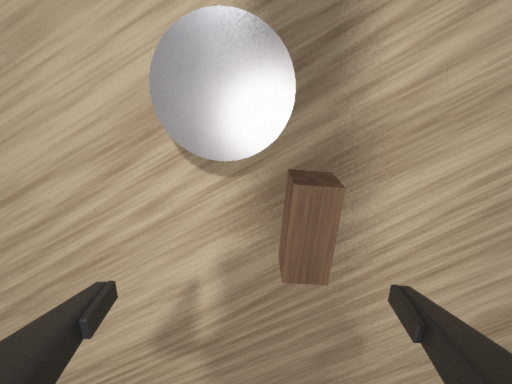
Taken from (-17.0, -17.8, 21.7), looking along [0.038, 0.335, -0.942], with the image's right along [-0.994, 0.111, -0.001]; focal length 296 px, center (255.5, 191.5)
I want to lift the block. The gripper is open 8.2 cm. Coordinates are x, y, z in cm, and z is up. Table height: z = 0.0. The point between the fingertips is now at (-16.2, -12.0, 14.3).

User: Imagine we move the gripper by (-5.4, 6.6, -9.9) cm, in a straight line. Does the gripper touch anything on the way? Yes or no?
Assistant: No
